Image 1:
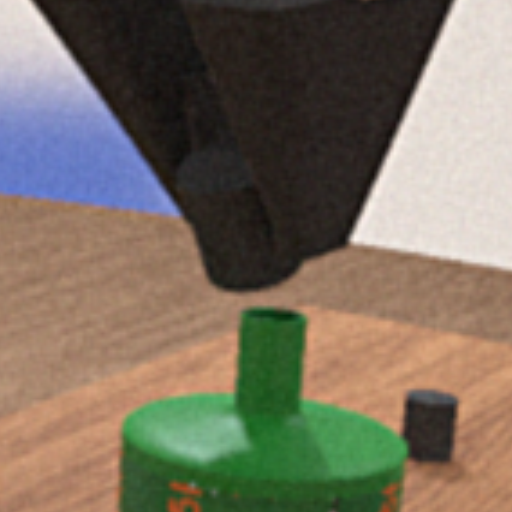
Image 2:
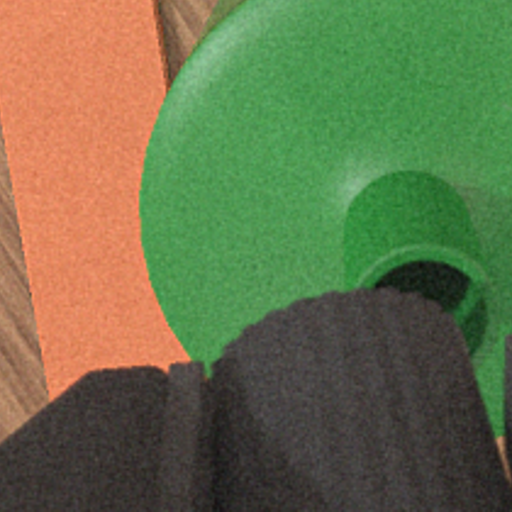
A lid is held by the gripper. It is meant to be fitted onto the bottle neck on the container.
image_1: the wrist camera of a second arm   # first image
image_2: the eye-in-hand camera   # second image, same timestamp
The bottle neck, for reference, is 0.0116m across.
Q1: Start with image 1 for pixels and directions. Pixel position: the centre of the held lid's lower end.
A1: [255, 263]
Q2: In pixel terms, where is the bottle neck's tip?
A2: [274, 313]
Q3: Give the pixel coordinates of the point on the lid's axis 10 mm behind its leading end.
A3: [242, 214]
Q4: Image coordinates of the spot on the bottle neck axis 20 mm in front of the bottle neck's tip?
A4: [281, 196]
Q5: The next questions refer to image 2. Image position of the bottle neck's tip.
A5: [424, 320]
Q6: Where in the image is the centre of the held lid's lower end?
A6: [336, 374]
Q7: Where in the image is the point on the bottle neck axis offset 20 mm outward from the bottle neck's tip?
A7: [456, 494]
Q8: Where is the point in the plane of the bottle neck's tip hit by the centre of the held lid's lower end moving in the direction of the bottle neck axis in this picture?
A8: [336, 321]
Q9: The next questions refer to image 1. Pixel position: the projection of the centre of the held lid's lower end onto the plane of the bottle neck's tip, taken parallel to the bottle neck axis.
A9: [253, 305]
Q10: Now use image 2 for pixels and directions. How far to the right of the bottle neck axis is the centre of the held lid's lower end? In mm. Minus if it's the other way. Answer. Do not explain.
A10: -6.5
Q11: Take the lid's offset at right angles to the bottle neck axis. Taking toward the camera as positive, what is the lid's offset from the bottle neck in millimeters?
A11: 0.7 mm
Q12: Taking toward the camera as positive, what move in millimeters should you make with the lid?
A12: -0.7 mm
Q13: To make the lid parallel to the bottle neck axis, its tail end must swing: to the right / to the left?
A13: Left
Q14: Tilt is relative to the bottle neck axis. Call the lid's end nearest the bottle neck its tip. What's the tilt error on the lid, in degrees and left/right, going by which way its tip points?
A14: 7° left
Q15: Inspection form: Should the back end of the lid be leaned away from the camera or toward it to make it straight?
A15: The back end should be leaned 28° toward the camera.
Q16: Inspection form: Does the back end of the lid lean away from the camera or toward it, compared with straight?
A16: The back end leans 28° away from the camera.
